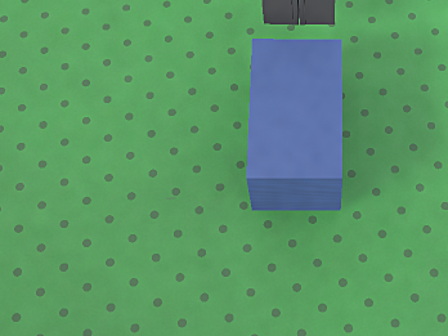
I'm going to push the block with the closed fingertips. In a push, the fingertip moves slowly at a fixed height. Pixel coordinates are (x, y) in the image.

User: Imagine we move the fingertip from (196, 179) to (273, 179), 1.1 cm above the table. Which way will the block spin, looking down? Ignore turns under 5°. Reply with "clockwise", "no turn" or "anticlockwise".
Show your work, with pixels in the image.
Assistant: In the image, it goes mostly right.
The center of mass is at (296, 125).
The push's line passes below the center of mass.
Pushing right, below the center of mass, turns it counterclockwise.
Answer: anticlockwise
